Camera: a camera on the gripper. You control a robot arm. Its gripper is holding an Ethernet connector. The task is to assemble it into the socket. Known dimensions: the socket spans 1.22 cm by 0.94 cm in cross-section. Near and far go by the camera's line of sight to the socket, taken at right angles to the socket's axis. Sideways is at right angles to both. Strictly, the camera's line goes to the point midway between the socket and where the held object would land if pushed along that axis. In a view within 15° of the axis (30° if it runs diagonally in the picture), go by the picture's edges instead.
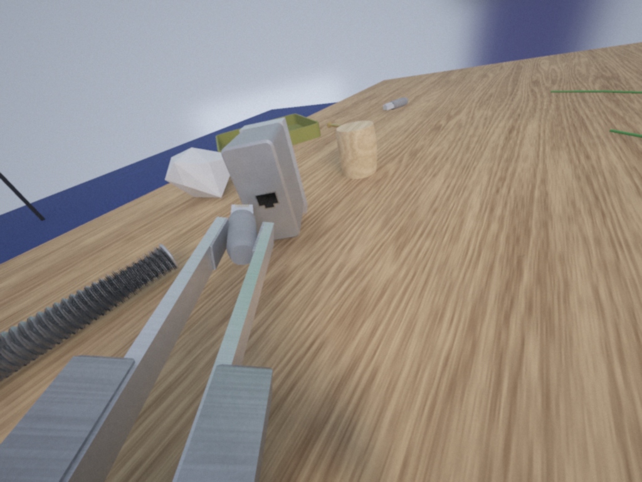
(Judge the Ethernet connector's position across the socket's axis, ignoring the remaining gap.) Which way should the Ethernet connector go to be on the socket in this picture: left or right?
right
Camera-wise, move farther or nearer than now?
Nearer
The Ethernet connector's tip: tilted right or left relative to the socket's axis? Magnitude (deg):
left, 11 degrees
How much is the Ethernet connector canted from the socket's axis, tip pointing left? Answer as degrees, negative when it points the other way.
11
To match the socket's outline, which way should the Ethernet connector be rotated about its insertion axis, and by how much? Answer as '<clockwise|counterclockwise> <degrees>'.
counterclockwise 18
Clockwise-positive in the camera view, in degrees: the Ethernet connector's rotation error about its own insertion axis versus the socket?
18°
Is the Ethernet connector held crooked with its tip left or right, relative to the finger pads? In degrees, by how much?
left, 15 degrees
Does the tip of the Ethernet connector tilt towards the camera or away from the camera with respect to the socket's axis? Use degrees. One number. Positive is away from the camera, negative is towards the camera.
12
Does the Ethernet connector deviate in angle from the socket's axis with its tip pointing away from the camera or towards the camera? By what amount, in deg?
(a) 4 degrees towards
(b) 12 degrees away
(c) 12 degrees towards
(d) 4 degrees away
b
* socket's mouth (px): (267, 199)
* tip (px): (242, 209)
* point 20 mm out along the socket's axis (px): (260, 216)
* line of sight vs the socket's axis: 30 degrees
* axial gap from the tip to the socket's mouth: 7.5 mm
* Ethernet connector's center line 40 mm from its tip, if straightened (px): (219, 252)
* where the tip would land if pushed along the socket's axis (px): (245, 203)
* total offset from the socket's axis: 13.8 mm
